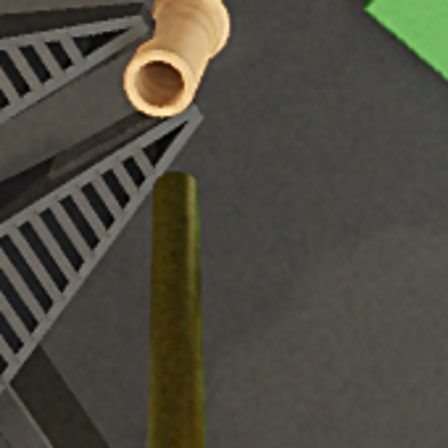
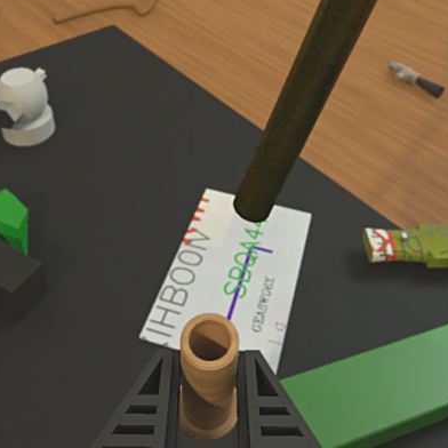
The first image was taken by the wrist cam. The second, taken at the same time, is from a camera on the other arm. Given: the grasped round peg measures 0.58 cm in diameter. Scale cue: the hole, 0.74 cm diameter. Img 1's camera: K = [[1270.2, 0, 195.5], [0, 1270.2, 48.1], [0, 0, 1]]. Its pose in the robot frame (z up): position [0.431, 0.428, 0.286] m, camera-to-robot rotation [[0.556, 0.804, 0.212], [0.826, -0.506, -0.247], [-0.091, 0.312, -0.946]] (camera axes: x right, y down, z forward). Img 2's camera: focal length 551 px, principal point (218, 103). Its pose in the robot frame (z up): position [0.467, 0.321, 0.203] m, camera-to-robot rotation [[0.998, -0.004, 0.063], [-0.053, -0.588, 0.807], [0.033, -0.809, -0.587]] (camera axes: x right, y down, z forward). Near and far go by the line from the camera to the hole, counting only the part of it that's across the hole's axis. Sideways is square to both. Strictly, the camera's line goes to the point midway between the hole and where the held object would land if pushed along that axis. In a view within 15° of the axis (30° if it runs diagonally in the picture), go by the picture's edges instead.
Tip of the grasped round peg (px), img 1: (175, 189)
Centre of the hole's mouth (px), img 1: (159, 84)
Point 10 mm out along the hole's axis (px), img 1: (146, 111)
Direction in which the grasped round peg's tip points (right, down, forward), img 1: [-0.02, -0.51, 0.86]
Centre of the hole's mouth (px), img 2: (209, 339)
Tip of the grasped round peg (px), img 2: (251, 207)
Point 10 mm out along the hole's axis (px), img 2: (210, 309)
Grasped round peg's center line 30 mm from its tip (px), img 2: (330, 39)
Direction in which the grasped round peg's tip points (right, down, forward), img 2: [-0.27, 0.77, 0.58]
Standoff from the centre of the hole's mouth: 29 mm
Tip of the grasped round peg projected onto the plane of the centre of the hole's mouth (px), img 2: (240, 311)
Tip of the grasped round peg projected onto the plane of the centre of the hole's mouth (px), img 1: (209, 100)
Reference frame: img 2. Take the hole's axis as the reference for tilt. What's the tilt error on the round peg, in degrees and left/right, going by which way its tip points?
14.0° left
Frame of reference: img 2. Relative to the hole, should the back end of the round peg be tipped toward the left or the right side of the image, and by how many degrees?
Toward the left side, 14.0 degrees
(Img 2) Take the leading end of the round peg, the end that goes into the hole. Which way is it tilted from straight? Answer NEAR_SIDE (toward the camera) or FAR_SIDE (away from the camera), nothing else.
NEAR_SIDE
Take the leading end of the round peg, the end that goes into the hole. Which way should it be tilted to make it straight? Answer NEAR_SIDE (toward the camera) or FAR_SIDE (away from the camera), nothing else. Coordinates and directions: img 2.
FAR_SIDE
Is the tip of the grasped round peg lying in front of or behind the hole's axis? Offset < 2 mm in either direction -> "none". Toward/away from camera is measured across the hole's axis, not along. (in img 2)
Behind
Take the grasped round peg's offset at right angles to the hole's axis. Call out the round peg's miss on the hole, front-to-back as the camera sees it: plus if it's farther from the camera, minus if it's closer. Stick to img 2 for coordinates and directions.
+6 mm
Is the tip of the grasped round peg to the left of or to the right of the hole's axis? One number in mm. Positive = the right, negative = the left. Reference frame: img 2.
5
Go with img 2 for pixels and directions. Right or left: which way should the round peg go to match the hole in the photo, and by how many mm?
Left, 5 mm
